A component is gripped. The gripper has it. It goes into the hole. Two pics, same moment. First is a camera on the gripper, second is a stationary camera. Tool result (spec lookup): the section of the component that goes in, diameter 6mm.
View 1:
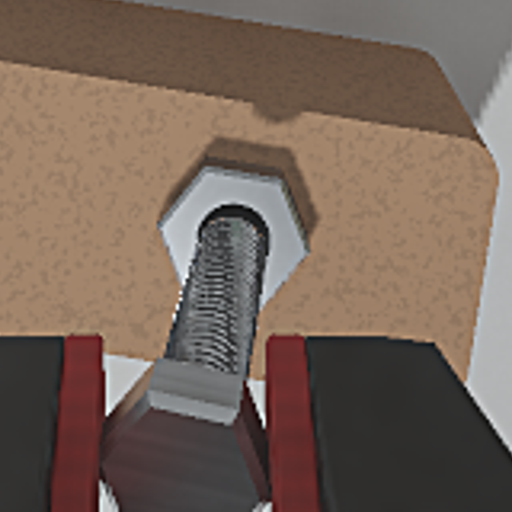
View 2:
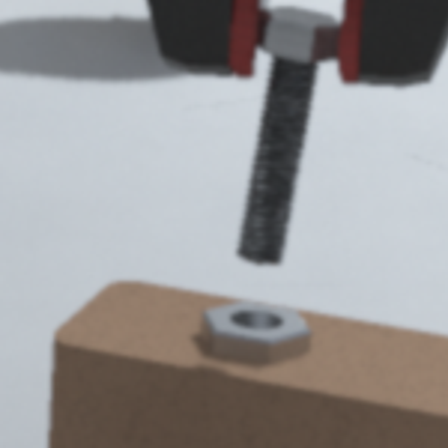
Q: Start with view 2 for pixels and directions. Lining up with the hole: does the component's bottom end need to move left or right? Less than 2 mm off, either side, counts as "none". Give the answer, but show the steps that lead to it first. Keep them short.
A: Tip at (259, 258), hole at (256, 319)
Gap along the axis ≈ 8.9 mm
Pushed straight in, it lands at (254, 328)
Its miss has a component of 1.9 px left
Scale that way ≈ 8.29 px/mm
Offset = 1.9 / 8.29 = 0.2 mm
So: none

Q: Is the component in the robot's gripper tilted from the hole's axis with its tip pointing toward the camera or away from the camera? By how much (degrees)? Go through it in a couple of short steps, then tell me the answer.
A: Tip at (259, 258)
20 mm back along its center line: (288, 97)
If it were straight, that would be at (272, 96)
The difference has a component of 0.6 px away from the camera
At about 2.23 px/mm, that's 0.6 / 2.23 = 0.3 mm
Its rear end leans asin(0.3 / 20) = 1° that way, so its tip points toward the camera
So: toward, 1°

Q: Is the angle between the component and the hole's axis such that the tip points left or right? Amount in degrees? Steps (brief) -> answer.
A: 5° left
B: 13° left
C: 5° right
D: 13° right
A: Tip at (259, 258)
20 mm back along its center line: (288, 97)
If it were straight, that would be at (272, 96)
The difference has a component of 16.0 px right
At about 8.62 px/mm, that's 16.0 / 8.62 = 1.9 mm
Its rear end leans asin(1.9 / 20) = 5° that way, so its tip points left
So: A

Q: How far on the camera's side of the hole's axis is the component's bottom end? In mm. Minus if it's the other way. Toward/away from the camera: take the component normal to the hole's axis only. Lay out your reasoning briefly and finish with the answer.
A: View 2: tip at (259, 258), hole at (256, 319)
View 1: tip at (231, 250), hole at (233, 240)
Let g be the gap along the axis, d the offset away from view 2's camera, and s the offset to the right in view 2
s ≈ -0.2 mm
In view 2 it looks 7.3 mm out along the axis: 0.94 g + 0.35 d = 7.3
In view 1 it looks 0.8 mm out along the axis: 0.39 g + 0.91 d + 0.12 s = 0.8
Solving: g = 8.8 mm, d = -2.9 mm
So: 2.9
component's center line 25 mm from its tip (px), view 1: (191, 433)
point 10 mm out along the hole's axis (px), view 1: (232, 292)
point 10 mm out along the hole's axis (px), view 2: (262, 242)
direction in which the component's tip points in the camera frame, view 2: [-0.15, 0.94, 0.30]
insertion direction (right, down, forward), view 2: [-0.06, 0.95, 0.31]
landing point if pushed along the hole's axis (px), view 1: (232, 207)
